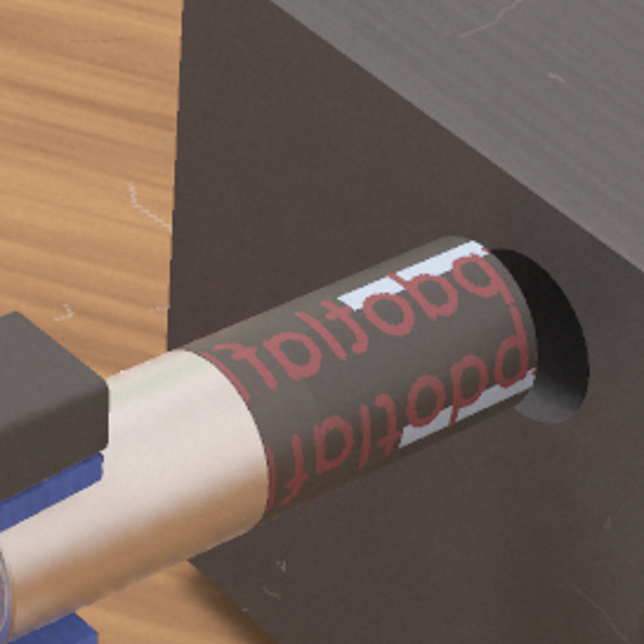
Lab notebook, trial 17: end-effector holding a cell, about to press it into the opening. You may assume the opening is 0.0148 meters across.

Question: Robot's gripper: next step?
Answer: Tilt the cell's tail end 2.1 degrees away from the camera, pivoting on its leading end. Move the cell 3 mm down in the image and 3 mm away from the camera. Then slide it straight in.
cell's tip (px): (477, 322)
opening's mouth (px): (524, 336)
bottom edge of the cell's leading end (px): (515, 406)
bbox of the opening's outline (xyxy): [462, 248, 589, 423]
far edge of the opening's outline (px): (476, 359)
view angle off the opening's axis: 54.2 degrees
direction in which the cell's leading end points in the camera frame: [0.75, -0.38, 0.54]
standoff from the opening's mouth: 6 mm
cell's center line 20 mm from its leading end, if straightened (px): (279, 418)
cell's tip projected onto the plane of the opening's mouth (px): (530, 297)
